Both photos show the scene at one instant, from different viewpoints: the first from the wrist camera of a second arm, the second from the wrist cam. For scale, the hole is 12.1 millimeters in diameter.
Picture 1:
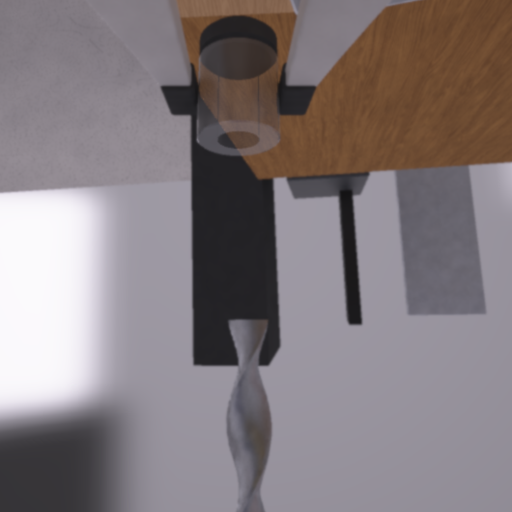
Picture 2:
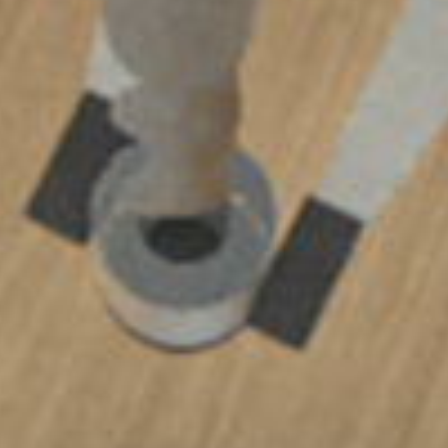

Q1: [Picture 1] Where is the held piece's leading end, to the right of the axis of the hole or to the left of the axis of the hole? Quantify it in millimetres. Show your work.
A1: Leading end at x=247, y=320, hole at x=238, y=140
Gap along the axis ≈ 49.4 mm
Pushed straight in, it lands at x=246, y=151
Its miss has a component of 8.4 px right
Scale that way ≈ 3.39 px/mm
Offset = 8.4 / 3.39 = 2.5 mm
=> right, 2.5 mm
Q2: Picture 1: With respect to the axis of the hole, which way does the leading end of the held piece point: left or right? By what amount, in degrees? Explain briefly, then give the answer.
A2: Leading end at x=247, y=320
30 mm back along its center line: x=249, y=443
If it were straight, that would be at x=248, y=443
The difference has a component of 0.4 px right
At about 3.98 px/mm, that's 0.4 / 3.98 = 0.1 mm
Its tail end leans asin(0.1 / 30) = 0° that way
=> 0°
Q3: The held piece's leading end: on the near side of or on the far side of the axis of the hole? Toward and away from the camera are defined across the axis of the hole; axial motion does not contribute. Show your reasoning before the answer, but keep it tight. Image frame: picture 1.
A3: Picture 1: leading end at x=247, y=320, hole at x=238, y=140
Picture 2: leading end at x=174, y=190, hole at x=184, y=218
Let g be the gap along the axis, d the offset away from picture 1's camera, and s the offset to the right in picture 1
s ≈ 2.5 mm
In picture 1 it looks 48.4 mm out along the axis: 0.91 g + 0.41 d = 48.4
In picture 2 it looks 2.9 mm out along the axis: 0.23 g - 0.89 d - 0.39 s = 2.9
Solving: g = 49.4 mm, d = 8.4 mm
=> far side
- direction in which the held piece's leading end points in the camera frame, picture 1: [0.00, -0.95, 0.30]
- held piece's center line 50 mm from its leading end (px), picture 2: x=177, y=39
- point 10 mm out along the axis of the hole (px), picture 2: x=184, y=199
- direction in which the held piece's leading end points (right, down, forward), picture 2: [0.00, 0.16, 0.99]
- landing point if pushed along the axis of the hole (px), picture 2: x=173, y=284
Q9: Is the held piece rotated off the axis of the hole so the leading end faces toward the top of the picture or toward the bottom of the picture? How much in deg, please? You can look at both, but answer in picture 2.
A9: 0°
